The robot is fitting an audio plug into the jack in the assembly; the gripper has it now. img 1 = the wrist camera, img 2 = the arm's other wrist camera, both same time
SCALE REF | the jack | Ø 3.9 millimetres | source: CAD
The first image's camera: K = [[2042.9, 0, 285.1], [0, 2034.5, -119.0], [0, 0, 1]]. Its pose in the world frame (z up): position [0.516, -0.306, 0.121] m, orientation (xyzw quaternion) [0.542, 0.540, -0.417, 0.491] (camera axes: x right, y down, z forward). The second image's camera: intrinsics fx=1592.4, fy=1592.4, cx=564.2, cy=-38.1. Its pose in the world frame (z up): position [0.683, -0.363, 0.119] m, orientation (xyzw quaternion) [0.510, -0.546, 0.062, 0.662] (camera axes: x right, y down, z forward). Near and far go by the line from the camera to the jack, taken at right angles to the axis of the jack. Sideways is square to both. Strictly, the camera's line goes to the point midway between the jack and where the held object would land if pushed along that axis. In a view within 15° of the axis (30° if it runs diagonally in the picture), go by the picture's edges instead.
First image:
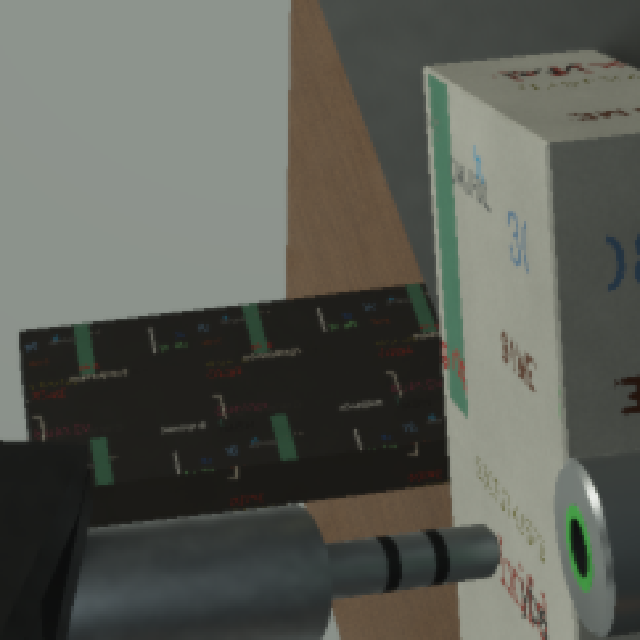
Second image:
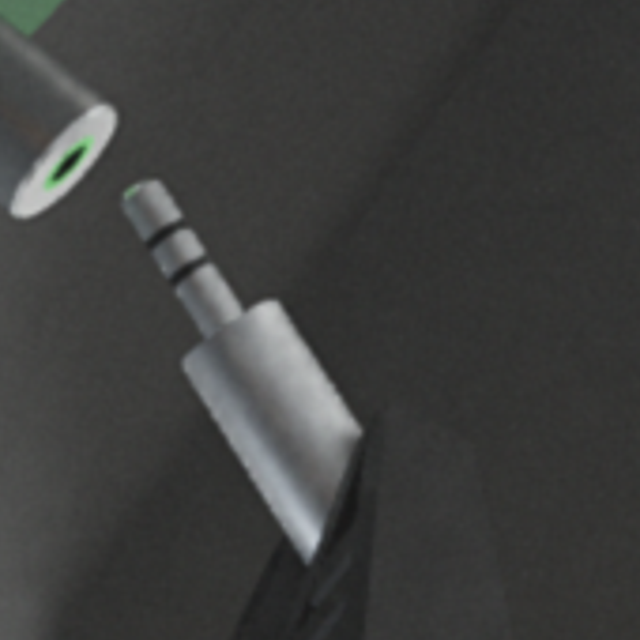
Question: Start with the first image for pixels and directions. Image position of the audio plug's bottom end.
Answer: (490, 549)
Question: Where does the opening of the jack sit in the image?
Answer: (579, 547)
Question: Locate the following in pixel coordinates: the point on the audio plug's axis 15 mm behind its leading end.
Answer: (287, 576)
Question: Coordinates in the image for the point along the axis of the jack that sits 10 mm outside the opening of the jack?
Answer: (432, 568)
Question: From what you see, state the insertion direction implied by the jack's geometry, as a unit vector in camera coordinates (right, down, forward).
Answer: [0.98, -0.08, 0.17]
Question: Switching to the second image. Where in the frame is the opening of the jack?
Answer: (68, 163)
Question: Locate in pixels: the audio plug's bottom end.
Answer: (137, 188)
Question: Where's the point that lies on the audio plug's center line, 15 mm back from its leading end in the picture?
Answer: (236, 343)
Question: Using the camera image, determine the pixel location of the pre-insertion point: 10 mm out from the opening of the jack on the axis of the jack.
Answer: (162, 241)
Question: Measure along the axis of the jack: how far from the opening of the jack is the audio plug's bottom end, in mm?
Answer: 5 mm
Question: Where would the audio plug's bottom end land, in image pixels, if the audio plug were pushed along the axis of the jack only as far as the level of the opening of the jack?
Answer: (87, 147)
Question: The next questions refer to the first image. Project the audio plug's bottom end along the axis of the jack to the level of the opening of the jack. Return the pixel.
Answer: (569, 538)
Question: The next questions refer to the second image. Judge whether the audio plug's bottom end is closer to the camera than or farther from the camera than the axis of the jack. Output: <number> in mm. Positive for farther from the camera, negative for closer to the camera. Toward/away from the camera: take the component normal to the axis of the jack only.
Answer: +1
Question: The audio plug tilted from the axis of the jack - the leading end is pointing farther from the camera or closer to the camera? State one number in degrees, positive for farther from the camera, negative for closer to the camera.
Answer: +2
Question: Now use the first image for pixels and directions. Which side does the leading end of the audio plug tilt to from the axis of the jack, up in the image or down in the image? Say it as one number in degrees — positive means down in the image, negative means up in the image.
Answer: 0
